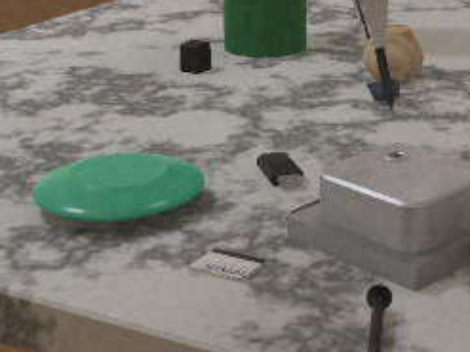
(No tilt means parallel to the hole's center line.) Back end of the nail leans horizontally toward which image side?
Left

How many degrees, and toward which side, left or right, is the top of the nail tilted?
11 degrees, left

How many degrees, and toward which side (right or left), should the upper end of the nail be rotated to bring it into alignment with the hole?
11° to the right

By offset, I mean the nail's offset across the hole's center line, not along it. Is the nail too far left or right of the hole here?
left

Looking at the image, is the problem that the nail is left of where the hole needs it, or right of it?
It's left of it.

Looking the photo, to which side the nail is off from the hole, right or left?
Left
